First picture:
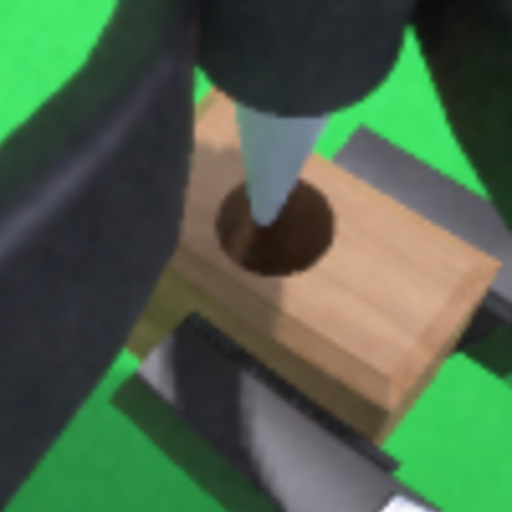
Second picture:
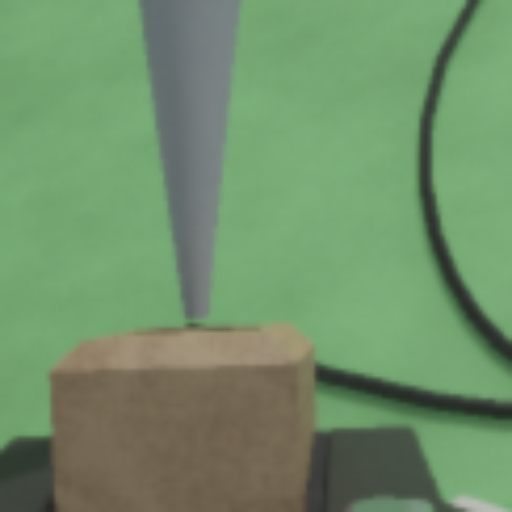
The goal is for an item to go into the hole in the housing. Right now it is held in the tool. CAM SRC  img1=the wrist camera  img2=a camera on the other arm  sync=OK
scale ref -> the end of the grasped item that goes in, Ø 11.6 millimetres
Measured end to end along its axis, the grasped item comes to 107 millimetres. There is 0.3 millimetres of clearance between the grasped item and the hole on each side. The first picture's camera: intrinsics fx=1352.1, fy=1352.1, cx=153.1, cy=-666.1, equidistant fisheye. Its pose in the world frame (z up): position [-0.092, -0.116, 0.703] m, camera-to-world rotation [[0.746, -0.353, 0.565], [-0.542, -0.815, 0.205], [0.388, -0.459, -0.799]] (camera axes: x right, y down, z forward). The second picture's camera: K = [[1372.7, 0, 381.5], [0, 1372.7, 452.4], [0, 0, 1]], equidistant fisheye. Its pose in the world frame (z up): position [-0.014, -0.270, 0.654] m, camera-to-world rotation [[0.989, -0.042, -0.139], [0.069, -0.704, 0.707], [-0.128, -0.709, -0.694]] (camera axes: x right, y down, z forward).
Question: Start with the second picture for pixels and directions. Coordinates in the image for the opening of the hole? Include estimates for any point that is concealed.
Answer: x=197, y=330
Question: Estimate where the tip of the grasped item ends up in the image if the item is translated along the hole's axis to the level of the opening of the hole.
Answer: x=196, y=329
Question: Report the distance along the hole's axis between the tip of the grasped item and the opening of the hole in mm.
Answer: 1.1 mm
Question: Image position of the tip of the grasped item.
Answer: x=196, y=318
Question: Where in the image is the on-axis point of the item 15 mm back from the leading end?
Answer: x=192, y=163
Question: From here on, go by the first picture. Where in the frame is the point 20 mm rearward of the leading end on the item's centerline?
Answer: x=278, y=129
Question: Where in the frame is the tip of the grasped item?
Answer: x=264, y=214
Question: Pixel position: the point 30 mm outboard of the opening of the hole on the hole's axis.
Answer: x=300, y=90
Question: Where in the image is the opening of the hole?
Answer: x=275, y=224
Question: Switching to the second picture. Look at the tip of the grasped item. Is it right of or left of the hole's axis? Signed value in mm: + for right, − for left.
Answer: 0.0
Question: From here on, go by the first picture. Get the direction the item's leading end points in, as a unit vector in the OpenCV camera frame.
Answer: [0.00, 0.87, 0.49]
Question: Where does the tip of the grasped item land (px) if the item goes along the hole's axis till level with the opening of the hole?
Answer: x=263, y=218
